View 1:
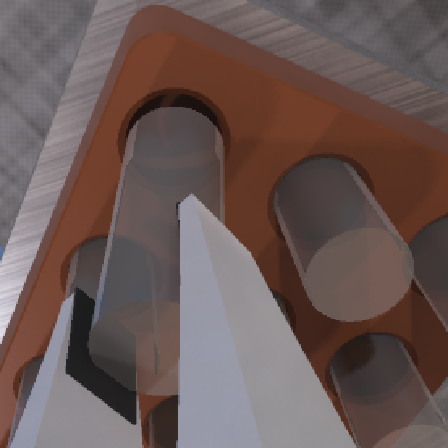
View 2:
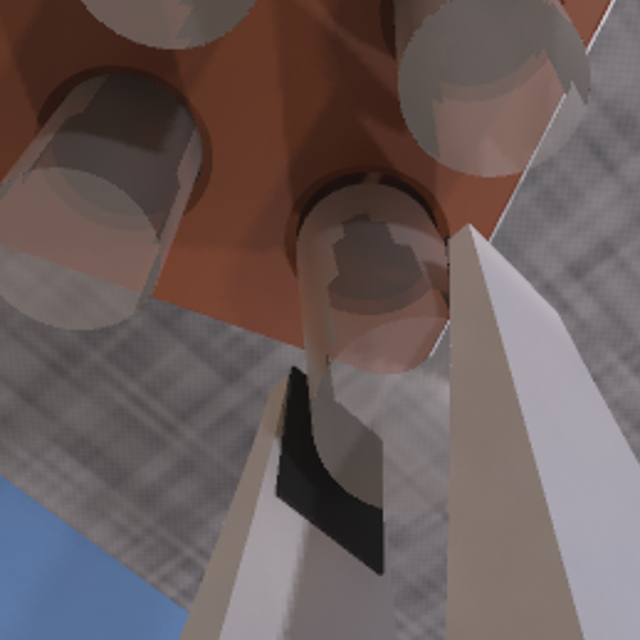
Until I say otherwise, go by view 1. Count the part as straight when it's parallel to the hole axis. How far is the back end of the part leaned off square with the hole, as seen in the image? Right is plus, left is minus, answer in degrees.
-7°
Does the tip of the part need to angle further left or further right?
Further left
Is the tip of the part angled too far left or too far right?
Too far right
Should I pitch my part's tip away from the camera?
Yes.
